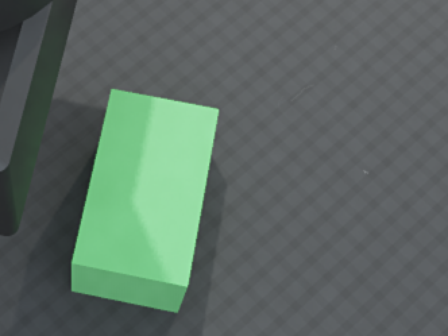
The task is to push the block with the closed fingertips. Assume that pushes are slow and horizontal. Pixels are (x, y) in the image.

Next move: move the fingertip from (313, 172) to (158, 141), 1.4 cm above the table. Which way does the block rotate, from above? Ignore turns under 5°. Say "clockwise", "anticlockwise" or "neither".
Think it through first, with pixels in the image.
In the image, it goes mostly left.
The center of mass is at (144, 201).
The push's line passes above the center of mass.
Pushing left, above the center of mass, turns it counterclockwise.
Answer: anticlockwise
